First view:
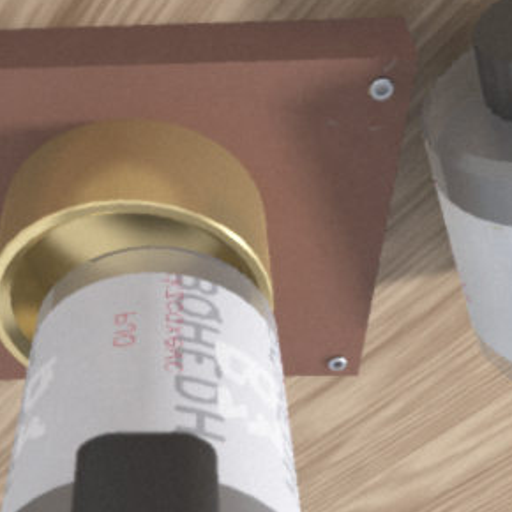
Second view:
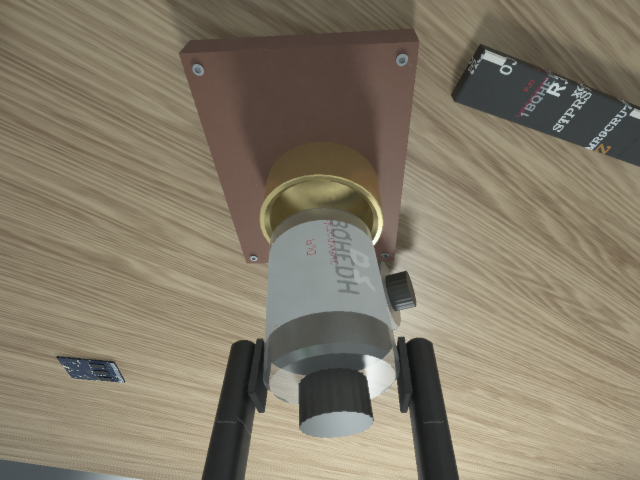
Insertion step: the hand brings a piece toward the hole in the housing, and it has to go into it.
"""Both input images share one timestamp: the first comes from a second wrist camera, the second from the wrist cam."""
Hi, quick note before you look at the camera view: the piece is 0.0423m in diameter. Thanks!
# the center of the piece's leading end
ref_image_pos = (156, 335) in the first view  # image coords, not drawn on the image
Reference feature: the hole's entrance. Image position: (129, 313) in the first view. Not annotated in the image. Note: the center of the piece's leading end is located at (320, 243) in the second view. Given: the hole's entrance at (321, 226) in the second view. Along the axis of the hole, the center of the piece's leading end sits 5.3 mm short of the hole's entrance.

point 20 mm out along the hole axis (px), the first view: (125, 400)
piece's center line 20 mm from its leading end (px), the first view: (153, 419)
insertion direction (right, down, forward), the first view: [0.02, -0.72, 0.70]
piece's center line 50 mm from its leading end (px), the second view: (330, 353)
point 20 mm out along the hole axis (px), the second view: (319, 262)
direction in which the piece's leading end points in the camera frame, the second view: [-0.07, -0.71, 0.70]
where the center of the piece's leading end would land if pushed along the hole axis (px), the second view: (321, 234)
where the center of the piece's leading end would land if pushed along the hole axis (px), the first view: (156, 314)
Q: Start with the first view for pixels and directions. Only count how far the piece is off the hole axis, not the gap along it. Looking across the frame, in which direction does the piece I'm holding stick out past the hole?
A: To the right.
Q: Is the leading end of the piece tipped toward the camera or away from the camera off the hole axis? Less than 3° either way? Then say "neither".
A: away
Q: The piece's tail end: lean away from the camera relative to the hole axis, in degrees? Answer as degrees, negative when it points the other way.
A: -6
